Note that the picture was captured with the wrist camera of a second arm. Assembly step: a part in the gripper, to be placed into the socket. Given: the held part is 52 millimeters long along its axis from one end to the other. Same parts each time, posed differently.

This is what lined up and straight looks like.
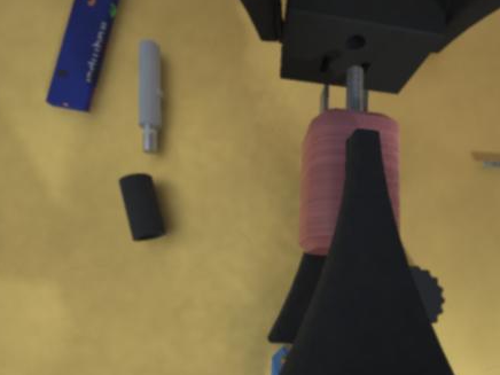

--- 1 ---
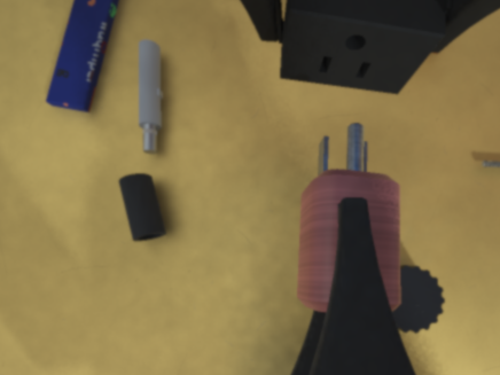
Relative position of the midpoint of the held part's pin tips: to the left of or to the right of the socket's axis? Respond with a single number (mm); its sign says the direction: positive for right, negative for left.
0.2
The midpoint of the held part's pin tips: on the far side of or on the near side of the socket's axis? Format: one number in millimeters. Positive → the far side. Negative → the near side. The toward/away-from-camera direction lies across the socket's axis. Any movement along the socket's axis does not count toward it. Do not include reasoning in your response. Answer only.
2.5
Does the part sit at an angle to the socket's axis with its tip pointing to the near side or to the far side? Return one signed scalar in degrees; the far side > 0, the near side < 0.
0
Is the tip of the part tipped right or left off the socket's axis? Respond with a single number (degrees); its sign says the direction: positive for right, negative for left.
0

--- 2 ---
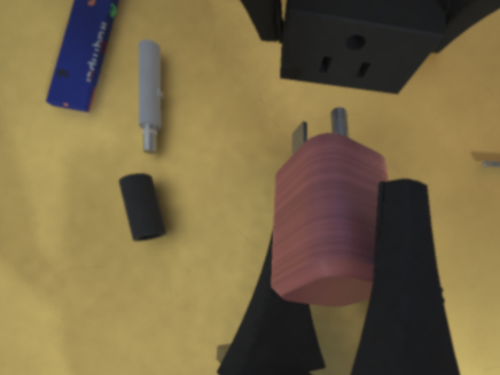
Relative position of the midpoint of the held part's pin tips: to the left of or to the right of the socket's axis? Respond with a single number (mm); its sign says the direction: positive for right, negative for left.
-6.5
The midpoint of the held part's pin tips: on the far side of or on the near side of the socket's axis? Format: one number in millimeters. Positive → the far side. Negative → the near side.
0.5
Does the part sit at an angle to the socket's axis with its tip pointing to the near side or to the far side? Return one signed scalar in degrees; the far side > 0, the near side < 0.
17
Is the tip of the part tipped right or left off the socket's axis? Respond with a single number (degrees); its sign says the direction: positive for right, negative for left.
-4

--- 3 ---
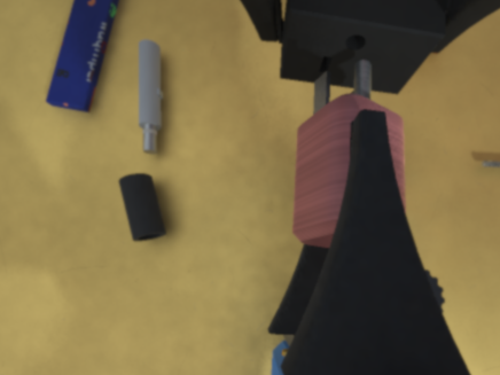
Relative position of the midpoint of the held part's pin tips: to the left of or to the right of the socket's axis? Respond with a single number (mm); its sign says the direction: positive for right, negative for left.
0.0
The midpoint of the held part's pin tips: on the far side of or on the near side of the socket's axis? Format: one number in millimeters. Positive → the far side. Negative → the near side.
0.4
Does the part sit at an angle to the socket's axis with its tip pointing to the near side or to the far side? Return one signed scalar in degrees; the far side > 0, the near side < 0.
3
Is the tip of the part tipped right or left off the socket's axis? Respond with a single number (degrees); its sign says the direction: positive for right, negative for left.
0
